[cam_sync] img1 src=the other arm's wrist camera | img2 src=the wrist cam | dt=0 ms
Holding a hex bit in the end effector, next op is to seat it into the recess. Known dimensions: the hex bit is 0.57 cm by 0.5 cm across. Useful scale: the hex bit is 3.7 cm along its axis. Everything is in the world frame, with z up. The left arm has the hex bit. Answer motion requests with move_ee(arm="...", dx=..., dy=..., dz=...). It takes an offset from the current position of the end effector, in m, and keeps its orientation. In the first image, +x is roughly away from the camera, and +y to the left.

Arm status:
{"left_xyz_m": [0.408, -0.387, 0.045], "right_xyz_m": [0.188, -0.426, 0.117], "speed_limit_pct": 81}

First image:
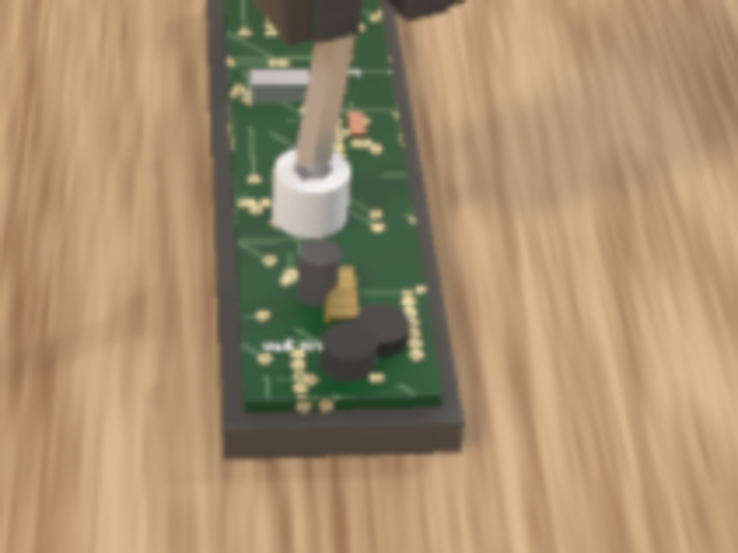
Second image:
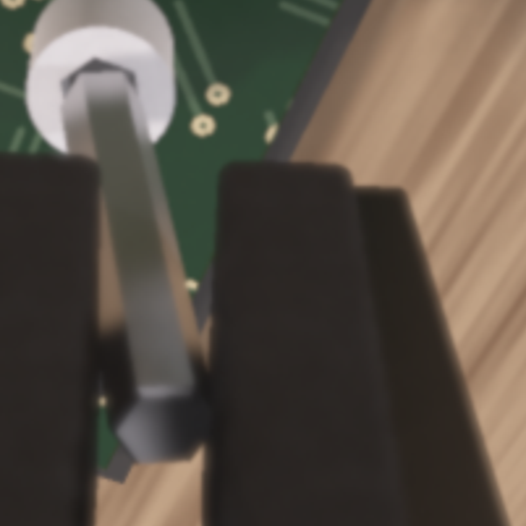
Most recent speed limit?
81%

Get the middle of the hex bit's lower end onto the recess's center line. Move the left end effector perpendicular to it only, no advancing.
move_ee(arm="left", dx=0.000, dy=0.000, dz=0.000)

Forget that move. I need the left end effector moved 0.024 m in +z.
move_ee(arm="left", dx=0.000, dy=0.000, dz=0.024)
